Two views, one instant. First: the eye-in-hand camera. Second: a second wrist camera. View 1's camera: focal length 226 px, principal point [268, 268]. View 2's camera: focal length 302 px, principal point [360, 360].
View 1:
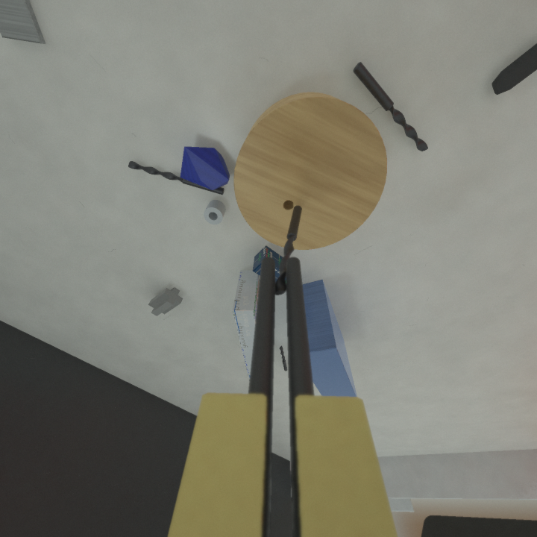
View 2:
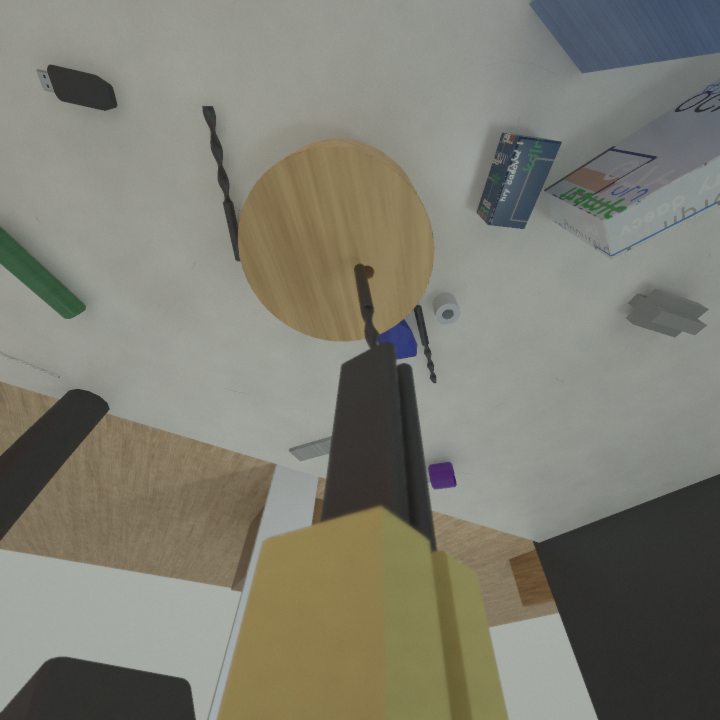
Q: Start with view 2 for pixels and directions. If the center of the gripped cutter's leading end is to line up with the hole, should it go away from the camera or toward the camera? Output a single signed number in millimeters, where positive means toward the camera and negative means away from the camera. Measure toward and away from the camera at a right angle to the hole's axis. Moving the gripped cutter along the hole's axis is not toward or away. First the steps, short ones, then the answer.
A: View 2: leading end at [359, 268], hole at [367, 272]
View 1: leading end at [297, 208], hole at [288, 205]
Let g be the gap along the axis, d the offset away from view 2's camera, and s the offset to the right in view 2
s ≈ -4.4 mm
In view 2 it looks -2.1 mm out along the axis: 0.41 g + 0.91 d + 0.03 s = -2.1
In view 1 it looks 3.1 mm out along the axis: 0.43 g - 0.62 d + 0.66 s = 3.1
Solving: g = 6.6 mm, d = -5.1 mm
Answer: -5.1

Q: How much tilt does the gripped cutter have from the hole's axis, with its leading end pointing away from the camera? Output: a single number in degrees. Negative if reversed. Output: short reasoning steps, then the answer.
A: If it were straight, the gripped cutter would be seen about 23° from end-on
It's seen about 30° from end-on
Its rear end leans 30 - 23 = 7° away from the camera, so its leading end points toward the camera
Answer: -7
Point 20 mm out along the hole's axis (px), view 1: [289, 218]
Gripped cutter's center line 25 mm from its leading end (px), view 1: [293, 227]
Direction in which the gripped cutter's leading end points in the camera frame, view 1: [0.20, -0.68, 0.71]
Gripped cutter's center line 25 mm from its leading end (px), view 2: [364, 294]
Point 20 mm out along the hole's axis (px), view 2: [366, 288]
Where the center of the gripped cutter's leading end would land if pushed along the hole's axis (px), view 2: [359, 263]
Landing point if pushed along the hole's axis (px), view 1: [297, 204]
